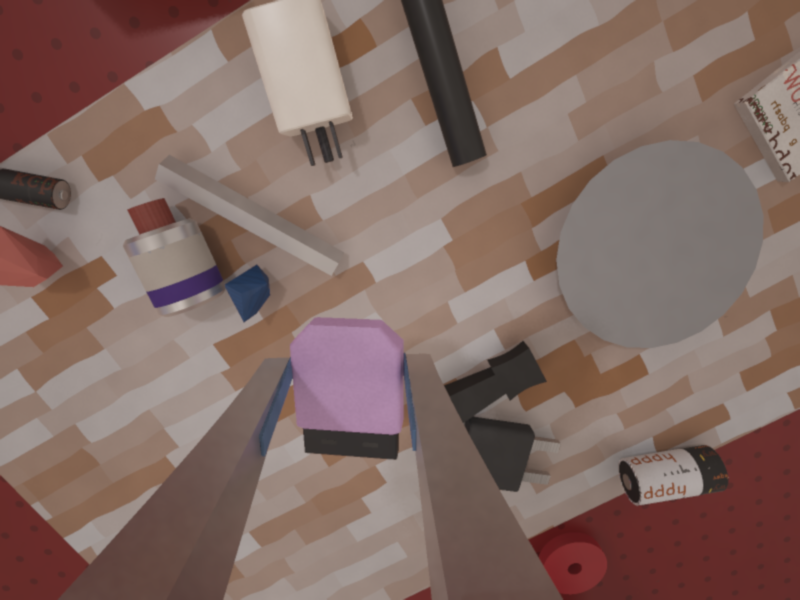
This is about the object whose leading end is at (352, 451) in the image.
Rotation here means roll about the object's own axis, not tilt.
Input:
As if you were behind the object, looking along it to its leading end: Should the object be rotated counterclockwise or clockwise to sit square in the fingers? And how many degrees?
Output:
counterclockwise, 10 degrees

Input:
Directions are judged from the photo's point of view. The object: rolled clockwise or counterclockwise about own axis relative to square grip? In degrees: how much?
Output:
clockwise, 10 degrees
